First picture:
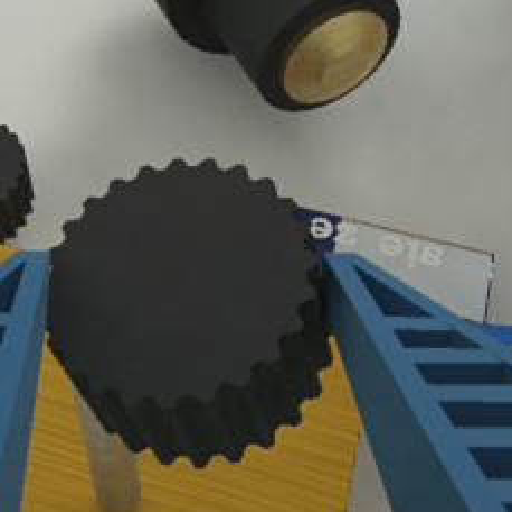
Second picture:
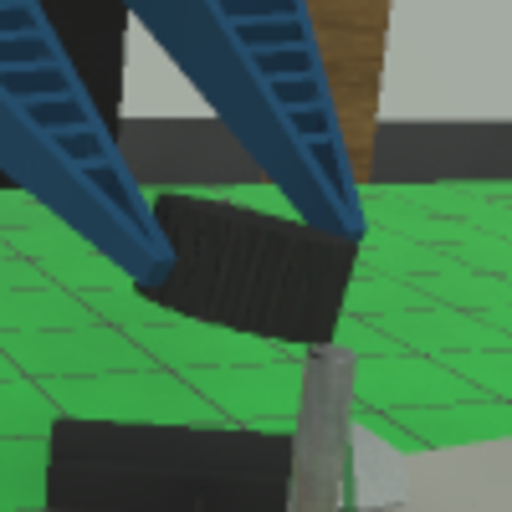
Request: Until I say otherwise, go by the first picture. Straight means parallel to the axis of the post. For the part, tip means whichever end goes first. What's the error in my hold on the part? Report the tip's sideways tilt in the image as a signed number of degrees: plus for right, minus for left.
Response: 12°
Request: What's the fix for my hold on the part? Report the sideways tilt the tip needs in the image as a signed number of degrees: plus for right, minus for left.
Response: -12°
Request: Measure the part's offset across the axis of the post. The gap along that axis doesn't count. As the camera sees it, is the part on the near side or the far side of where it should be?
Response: the near side
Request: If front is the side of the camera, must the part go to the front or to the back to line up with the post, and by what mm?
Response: To the back, 8.6 mm.
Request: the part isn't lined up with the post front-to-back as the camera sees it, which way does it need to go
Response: back, away from the camera
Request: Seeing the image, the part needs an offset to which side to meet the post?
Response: The left
